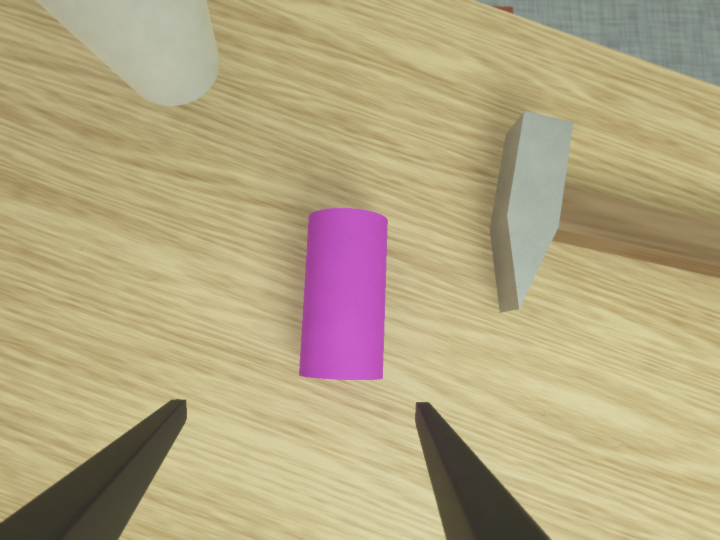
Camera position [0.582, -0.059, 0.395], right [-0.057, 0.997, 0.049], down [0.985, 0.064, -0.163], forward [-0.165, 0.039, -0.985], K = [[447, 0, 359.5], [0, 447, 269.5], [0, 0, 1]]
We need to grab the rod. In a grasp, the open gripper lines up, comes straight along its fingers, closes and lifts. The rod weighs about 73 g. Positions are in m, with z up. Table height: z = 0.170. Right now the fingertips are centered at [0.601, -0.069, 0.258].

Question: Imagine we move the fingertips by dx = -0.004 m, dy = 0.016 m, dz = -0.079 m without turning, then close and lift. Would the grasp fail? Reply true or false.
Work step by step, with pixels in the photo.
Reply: Open fingertips: [279, 377] and [421, 379]
Their height above the table: 0.009 m
Way in: clear.
The fingers overlap it by 0.007 m from their tips.
They only catch its edge, so the first finger pushes it aside.
Answer: true

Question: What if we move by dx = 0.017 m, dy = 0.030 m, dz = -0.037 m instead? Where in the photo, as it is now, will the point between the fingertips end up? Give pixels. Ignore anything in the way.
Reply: [386, 446]

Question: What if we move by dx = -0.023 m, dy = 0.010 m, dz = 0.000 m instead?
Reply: [340, 331]

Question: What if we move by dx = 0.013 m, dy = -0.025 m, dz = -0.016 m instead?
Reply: [226, 440]
